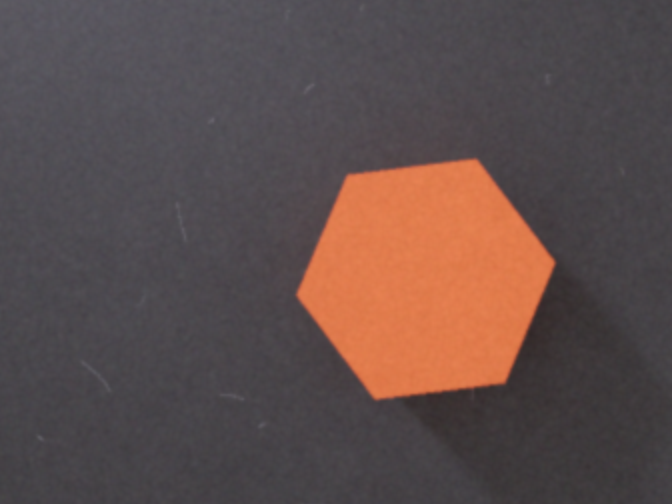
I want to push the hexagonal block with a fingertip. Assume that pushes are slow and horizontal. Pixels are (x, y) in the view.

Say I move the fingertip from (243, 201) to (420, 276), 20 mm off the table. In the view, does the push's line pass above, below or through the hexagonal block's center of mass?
Through it

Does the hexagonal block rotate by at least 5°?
No.
